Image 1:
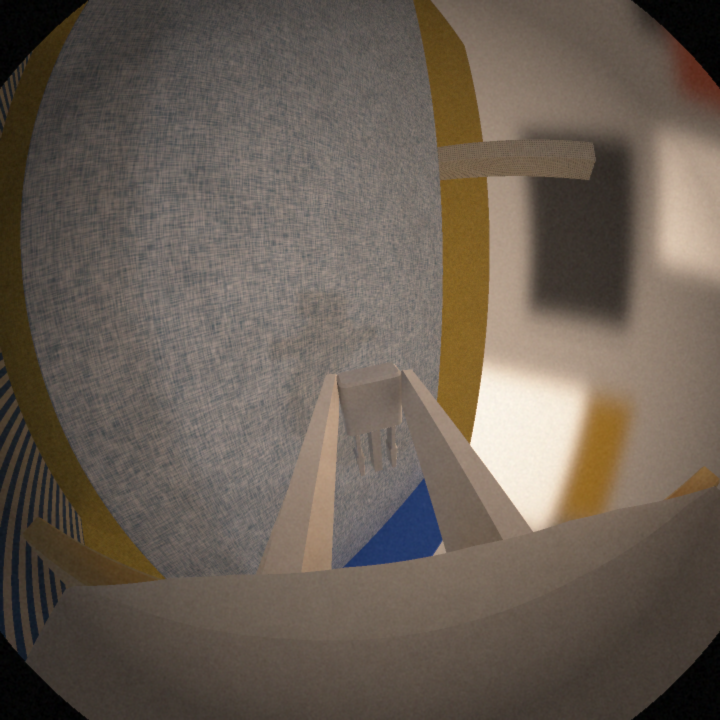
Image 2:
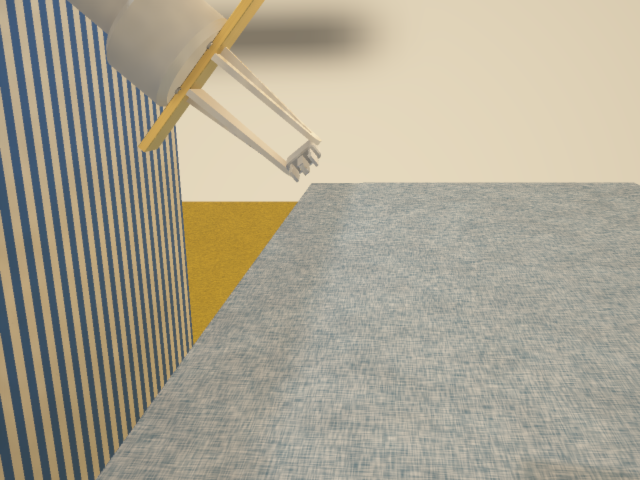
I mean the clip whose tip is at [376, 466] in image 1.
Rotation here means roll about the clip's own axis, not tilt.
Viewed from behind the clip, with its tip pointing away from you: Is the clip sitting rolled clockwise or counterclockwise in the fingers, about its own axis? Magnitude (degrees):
Counterclockwise, 12°

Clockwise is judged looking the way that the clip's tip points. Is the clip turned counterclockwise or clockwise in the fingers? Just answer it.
Counterclockwise

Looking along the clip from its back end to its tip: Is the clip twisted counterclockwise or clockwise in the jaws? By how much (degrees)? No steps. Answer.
Counterclockwise, 12°

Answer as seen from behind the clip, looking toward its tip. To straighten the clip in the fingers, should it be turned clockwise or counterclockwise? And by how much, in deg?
Clockwise, 12°
